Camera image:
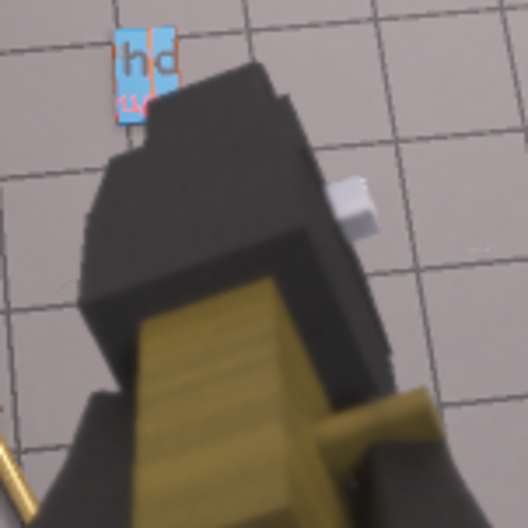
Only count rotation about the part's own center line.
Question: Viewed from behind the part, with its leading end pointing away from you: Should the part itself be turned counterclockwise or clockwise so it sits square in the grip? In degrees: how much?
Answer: Clockwise, 22.4°

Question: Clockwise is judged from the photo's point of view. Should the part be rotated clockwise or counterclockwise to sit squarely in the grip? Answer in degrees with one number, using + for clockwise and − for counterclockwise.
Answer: +22.4

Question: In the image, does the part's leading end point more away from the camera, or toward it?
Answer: Away

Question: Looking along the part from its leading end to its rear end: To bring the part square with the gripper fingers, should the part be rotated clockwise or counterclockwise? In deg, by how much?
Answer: Counterclockwise, 22.4°
